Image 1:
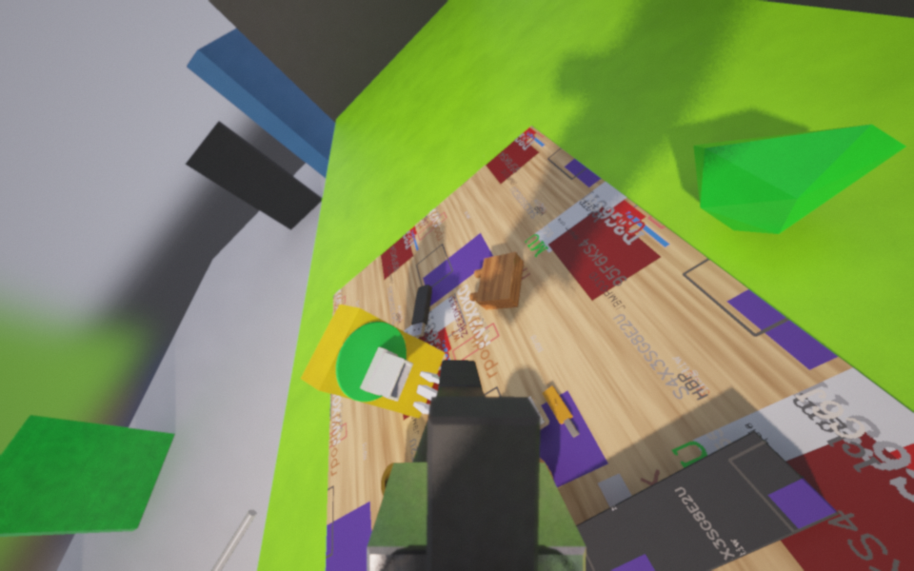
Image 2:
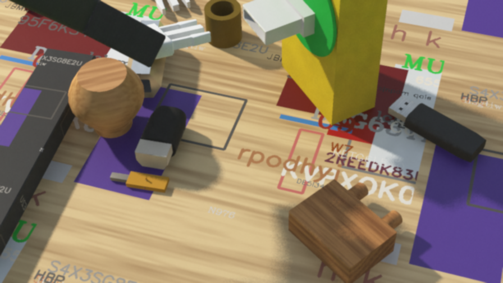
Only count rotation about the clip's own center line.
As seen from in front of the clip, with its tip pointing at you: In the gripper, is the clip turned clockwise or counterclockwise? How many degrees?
counterclockwise, 15°

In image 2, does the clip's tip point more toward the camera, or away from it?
away
